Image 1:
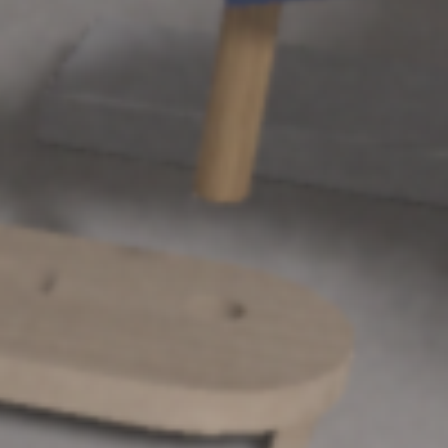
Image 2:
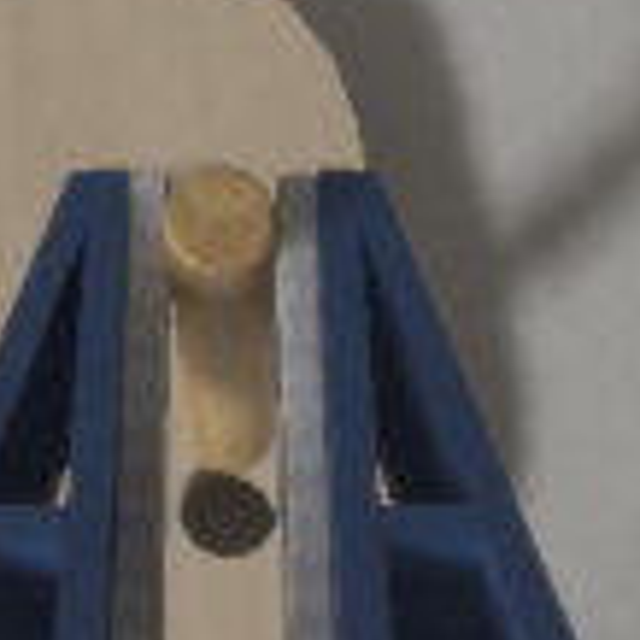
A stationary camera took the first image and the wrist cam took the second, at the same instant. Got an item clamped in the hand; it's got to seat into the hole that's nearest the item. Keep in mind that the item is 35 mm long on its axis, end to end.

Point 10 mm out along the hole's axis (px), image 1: [232, 214]
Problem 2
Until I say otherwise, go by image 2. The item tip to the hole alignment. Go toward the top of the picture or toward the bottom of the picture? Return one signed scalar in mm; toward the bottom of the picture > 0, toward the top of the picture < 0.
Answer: 1.8
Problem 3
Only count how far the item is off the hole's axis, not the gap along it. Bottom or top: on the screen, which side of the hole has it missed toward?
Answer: top
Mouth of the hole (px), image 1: [214, 308]
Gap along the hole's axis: 11.9 mm
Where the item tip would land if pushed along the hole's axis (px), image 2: [227, 480]
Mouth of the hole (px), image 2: [228, 507]
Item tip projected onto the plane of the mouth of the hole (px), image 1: [198, 304]
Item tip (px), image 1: [219, 192]
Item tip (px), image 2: [230, 427]
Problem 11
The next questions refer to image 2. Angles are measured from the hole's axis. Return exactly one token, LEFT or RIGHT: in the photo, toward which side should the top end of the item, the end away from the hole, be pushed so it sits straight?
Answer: RIGHT
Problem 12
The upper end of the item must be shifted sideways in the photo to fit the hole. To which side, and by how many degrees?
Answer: Right, 2°
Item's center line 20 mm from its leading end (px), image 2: [225, 317]
